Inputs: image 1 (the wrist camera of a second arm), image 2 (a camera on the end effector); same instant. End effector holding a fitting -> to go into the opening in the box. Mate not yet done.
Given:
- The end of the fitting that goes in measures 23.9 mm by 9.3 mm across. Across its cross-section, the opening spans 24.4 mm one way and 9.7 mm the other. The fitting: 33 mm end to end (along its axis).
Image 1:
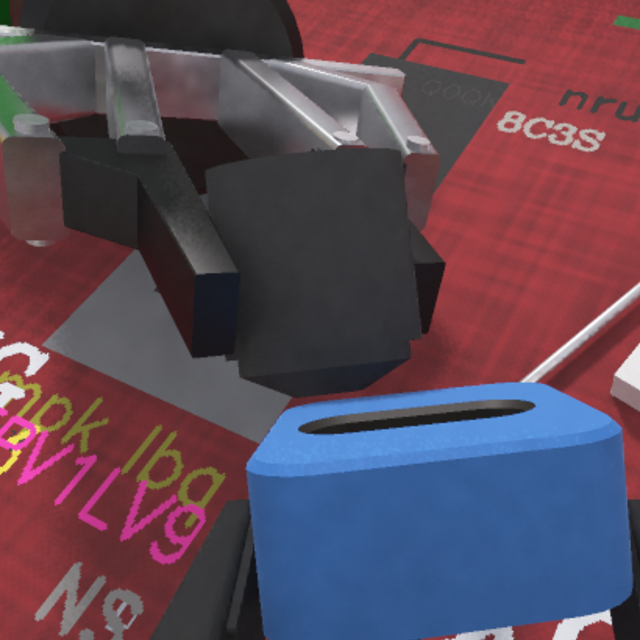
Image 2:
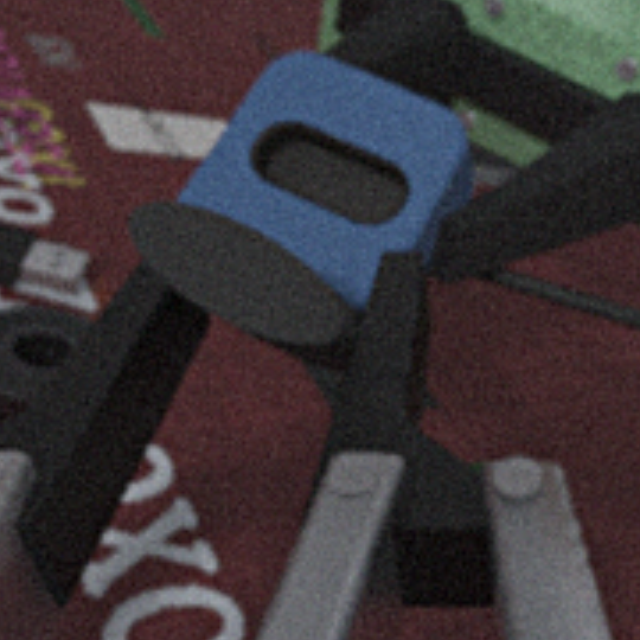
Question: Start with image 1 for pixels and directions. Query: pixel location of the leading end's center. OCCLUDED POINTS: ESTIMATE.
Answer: (329, 393)

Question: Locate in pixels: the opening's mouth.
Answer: (418, 415)

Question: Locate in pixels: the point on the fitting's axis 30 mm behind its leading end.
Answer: (305, 180)

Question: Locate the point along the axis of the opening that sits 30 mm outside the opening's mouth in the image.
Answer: (393, 138)

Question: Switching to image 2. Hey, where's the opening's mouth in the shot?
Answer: (329, 171)

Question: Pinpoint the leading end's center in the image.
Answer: (315, 328)

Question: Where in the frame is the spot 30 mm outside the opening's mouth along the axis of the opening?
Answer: (273, 67)

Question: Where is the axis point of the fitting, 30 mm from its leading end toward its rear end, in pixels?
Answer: (243, 276)

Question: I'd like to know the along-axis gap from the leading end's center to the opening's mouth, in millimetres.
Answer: 0 mm

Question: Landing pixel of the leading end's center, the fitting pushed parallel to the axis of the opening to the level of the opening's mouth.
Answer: (315, 329)

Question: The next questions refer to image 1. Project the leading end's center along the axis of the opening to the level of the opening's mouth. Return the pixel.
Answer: (329, 396)

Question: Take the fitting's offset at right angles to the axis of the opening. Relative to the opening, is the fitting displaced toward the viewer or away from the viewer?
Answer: Away from the viewer

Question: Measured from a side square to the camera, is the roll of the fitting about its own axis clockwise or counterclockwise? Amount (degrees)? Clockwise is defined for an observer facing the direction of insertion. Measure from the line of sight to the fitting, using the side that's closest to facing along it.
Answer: clockwise, 8.1°

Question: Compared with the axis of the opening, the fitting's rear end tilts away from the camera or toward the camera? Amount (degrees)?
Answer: away, 4.7°

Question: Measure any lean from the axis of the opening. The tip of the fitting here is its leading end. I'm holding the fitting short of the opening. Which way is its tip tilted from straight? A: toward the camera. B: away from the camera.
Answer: A

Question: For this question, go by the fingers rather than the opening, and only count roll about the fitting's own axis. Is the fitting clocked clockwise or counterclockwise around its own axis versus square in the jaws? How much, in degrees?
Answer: clockwise, 28.8°

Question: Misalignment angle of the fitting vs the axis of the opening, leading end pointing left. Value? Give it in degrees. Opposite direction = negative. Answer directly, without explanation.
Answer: -1.0

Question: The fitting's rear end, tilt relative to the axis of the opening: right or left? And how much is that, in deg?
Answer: left, 1.0°
